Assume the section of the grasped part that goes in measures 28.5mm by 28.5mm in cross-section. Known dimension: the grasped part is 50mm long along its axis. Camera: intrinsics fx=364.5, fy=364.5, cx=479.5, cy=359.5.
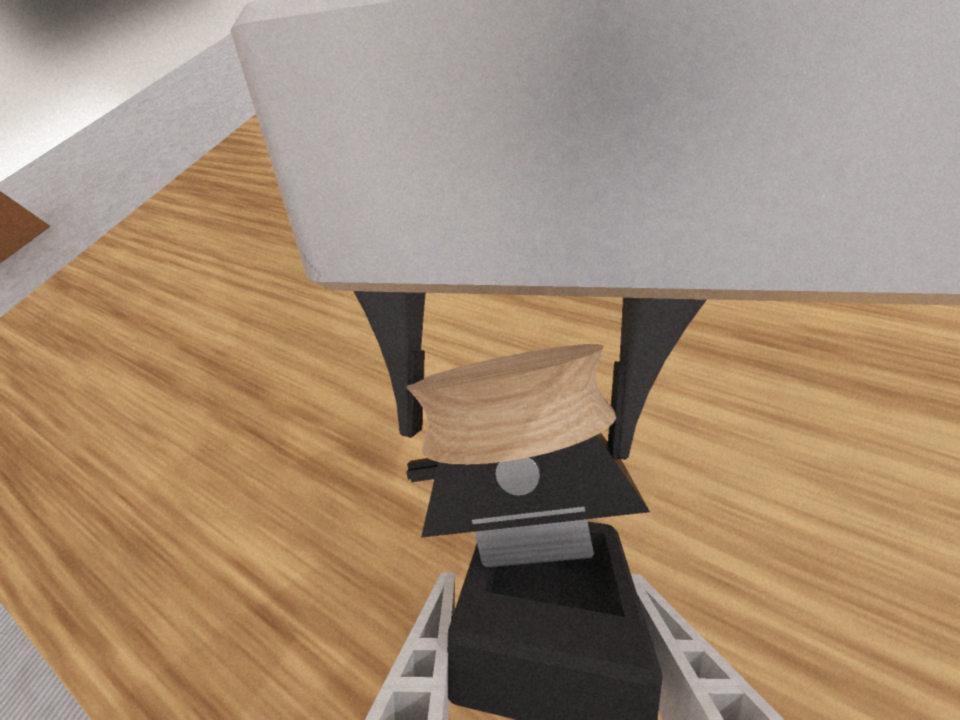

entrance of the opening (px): [551, 559]
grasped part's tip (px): [538, 531]
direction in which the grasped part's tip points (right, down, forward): [0.21, 0.97, 0.09]
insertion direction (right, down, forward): [-0.04, 0.99, 0.12]
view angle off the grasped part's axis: 59°
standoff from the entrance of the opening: 4 mm
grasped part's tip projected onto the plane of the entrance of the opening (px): [537, 545]
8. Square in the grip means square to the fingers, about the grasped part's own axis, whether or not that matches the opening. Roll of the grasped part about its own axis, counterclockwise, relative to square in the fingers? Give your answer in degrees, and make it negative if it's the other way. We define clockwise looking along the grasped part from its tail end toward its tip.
1
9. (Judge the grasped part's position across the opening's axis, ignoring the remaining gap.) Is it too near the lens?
No
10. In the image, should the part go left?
No
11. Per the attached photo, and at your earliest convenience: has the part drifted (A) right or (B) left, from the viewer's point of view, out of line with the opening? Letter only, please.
B
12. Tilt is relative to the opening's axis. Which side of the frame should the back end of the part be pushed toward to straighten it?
Right
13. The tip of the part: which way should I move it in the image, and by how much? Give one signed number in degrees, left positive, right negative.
15°
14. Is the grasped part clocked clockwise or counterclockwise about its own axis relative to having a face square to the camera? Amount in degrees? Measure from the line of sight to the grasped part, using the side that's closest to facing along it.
8° clockwise
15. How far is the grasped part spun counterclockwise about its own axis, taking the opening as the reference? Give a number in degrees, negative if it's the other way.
1
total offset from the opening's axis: 7 mm
